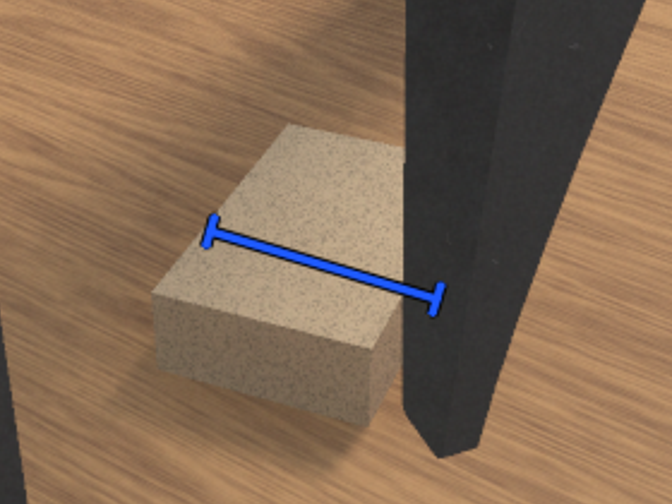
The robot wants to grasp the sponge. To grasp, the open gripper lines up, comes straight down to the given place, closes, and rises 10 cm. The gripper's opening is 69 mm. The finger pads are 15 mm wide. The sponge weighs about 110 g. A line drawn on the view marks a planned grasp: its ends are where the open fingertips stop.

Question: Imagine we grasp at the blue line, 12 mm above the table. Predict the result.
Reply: It's held firmly, and lifts cleanly.
